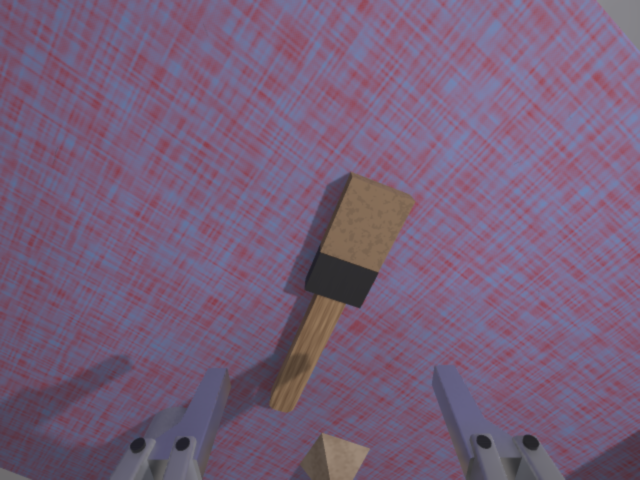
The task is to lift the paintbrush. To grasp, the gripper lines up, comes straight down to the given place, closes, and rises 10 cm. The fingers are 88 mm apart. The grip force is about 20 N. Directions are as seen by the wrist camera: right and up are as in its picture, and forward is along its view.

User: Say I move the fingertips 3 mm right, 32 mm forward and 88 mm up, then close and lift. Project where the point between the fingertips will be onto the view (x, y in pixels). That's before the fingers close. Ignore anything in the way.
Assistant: (334, 184)

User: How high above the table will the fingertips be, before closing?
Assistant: 6 mm

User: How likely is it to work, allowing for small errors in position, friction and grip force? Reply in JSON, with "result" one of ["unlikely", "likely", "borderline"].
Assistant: {"result": "borderline"}

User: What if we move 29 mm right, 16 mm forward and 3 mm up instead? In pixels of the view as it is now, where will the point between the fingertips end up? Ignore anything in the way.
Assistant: (390, 357)

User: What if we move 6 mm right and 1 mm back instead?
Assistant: (345, 377)

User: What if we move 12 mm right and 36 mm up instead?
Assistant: (357, 294)

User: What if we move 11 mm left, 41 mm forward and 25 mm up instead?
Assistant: (308, 301)
